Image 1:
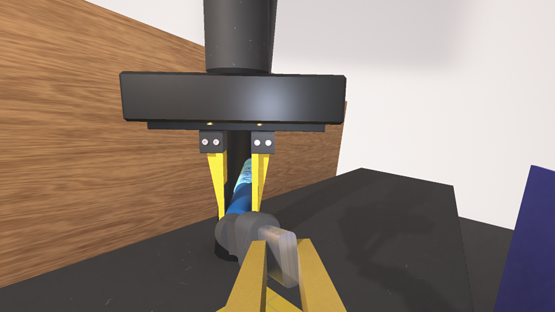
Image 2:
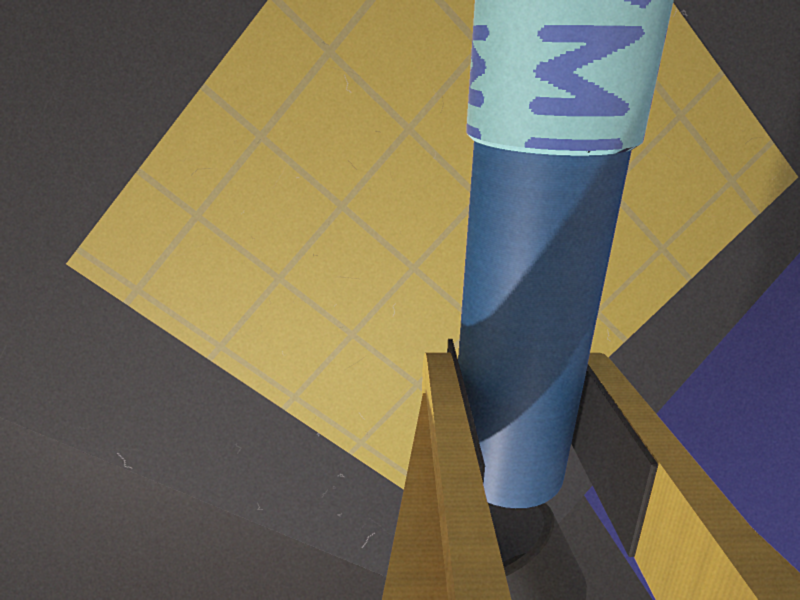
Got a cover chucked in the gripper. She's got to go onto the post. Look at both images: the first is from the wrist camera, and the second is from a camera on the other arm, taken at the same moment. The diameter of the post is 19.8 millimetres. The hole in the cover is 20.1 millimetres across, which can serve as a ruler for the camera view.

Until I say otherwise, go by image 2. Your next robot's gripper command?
Tilt the cover's tail end 32 degrees left and 13 degrees away from the camera, pivoting on its leading end. Shift the cover 1 mm right and 2 mm away from the camera. Then guide it straight on.
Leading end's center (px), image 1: [232, 230]
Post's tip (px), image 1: [237, 221]
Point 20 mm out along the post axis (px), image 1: [232, 236]
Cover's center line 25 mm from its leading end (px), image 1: [244, 236]
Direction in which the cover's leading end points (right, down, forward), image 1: [-0.46, 0.10, 0.88]
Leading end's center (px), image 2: [493, 535]
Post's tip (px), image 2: [506, 463]
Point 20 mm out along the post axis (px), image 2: [495, 540]
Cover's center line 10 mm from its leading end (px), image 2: [515, 579]
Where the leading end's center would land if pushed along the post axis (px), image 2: [501, 471]
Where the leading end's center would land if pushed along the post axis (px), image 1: [235, 219]
